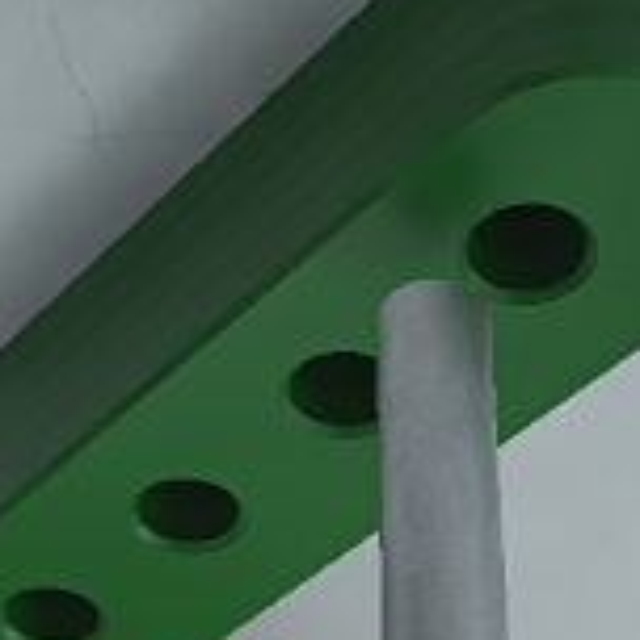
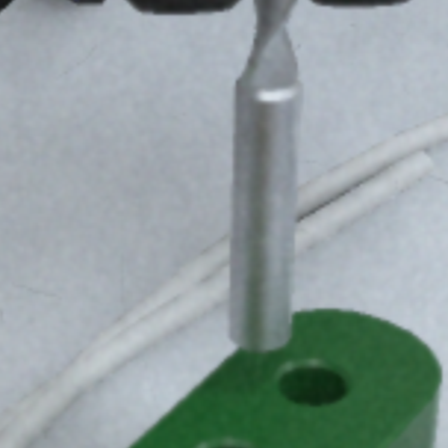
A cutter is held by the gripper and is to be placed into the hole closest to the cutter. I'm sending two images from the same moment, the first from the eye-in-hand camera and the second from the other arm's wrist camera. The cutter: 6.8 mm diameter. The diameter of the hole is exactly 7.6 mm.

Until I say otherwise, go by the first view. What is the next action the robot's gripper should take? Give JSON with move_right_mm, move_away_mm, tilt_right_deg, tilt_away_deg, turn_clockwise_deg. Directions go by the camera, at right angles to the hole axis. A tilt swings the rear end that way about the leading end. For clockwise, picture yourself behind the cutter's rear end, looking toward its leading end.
{"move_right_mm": 6.0, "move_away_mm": 1.2, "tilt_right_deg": 0, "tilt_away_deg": 1, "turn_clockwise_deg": 0}
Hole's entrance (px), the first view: (527, 255)
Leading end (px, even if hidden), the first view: (432, 313)
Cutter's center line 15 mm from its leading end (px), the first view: (439, 498)
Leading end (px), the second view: (258, 338)
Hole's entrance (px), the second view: (312, 381)
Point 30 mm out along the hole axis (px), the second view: (325, 143)
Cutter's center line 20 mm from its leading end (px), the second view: (265, 177)
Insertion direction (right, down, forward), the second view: [-0.01, 0.84, 0.54]
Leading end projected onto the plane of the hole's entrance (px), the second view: (257, 381)
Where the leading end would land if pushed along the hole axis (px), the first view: (430, 246)
